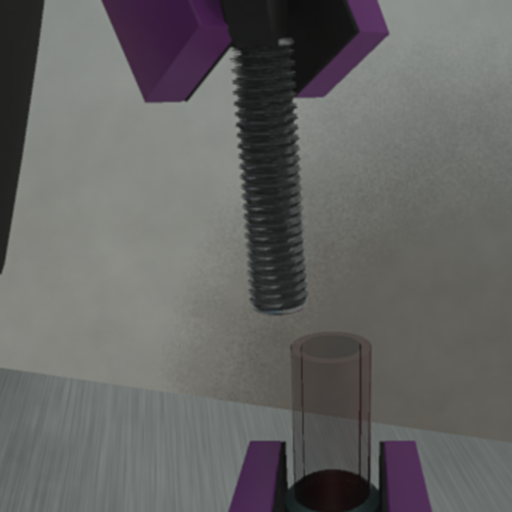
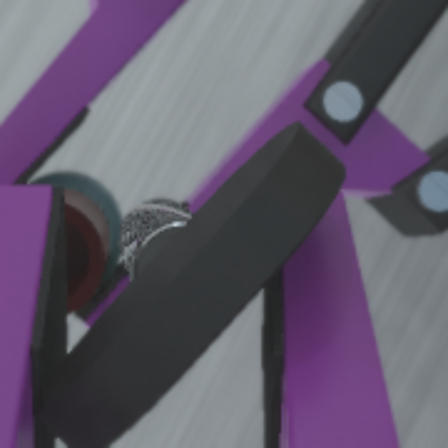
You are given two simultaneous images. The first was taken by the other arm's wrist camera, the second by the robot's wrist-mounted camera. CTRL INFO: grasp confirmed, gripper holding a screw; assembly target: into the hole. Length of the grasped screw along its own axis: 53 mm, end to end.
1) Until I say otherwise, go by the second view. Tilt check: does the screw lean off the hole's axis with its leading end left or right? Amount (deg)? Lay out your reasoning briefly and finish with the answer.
Leading end at (159, 238)
50 mm back along its center line: (198, 297)
If it were straight, that would be at (163, 298)
The difference has a component of 35.2 px right
At about 14.86 px/mm, that's 35.2 / 14.86 = 2.4 mm
Its tail end leans asin(2.4 / 50) = 3° that way, so its leading end points left
So: 3° left

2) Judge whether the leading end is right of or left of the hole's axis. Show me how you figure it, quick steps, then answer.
Leading end at (159, 238), hole at (45, 259)
Gap along the axis ≈ 10.2 mm
Pushed straight in, it lands at (158, 230)
Its miss has a component of 112.8 px right
Scale that way ≈ 9.71 px/mm
Offset = 112.8 / 9.71 = 11.6 mm
So: right

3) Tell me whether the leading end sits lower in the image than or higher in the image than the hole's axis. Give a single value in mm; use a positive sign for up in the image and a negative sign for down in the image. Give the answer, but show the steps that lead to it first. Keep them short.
Leading end at (159, 238), hole at (45, 259)
Gap along the axis ≈ 10.2 mm
Pushed straight in, it lands at (158, 230)
Its miss has a component of 28.9 px up in the image
Scale that way ≈ 9.96 px/mm
Offset = 28.9 / 9.96 = 2.9 mm
So: 2.9
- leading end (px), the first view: (279, 305)
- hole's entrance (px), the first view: (331, 346)
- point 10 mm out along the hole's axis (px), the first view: (330, 282)
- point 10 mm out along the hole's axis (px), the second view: (39, 269)
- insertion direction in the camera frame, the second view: [-0.02, 0.16, 0.99]
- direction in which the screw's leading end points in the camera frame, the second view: [-0.07, 0.16, 0.98]
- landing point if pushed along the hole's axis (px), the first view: (281, 375)

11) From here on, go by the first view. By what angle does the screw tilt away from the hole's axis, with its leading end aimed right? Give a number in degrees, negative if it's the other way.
2

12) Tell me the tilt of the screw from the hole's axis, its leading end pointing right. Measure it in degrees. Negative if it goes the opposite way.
2
